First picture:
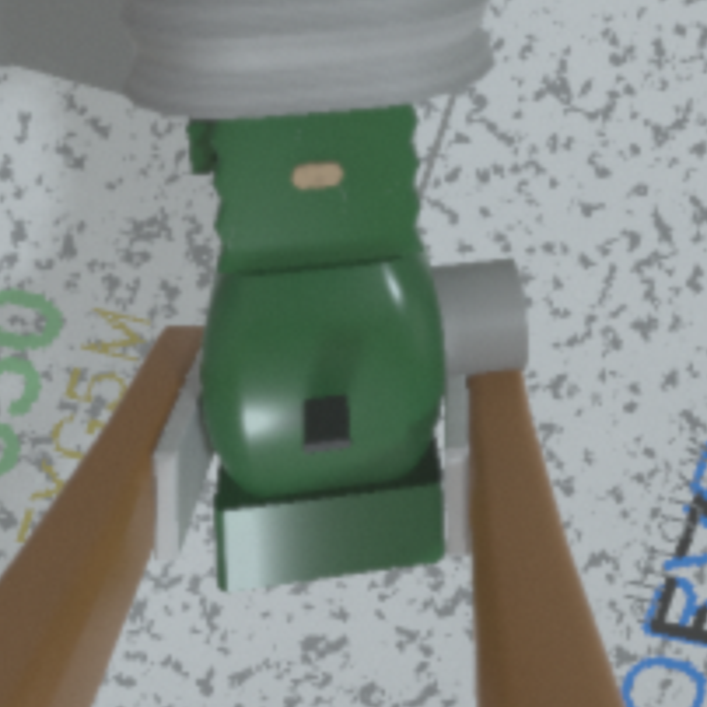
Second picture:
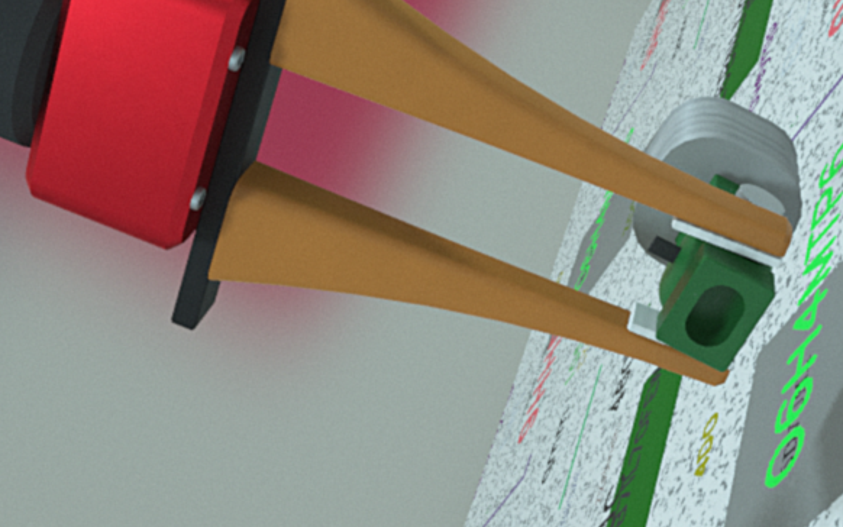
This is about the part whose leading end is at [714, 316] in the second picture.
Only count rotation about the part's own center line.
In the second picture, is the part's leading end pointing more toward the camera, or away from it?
Toward

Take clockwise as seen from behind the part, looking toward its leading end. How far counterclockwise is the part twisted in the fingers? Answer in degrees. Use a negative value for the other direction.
8
